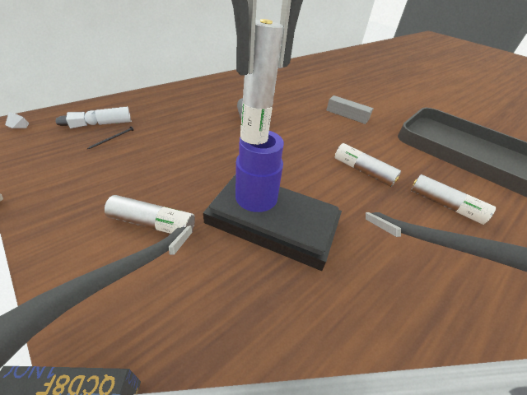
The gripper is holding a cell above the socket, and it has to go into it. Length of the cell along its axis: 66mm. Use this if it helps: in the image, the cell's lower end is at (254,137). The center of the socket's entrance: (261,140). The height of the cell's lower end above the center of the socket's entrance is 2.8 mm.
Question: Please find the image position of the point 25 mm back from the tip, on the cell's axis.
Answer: (257,100)
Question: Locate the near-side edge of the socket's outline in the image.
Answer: (261,148)
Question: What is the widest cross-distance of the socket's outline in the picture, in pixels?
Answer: 28
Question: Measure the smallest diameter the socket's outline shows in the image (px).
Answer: 15
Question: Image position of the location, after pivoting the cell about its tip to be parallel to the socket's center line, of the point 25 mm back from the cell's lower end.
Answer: (256,101)
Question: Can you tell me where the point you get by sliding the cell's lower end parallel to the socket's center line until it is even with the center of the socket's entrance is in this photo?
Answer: (253,141)
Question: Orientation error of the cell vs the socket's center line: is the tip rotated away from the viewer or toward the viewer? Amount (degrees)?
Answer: 4° toward
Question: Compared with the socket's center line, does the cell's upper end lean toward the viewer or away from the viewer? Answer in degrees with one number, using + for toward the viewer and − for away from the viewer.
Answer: -4
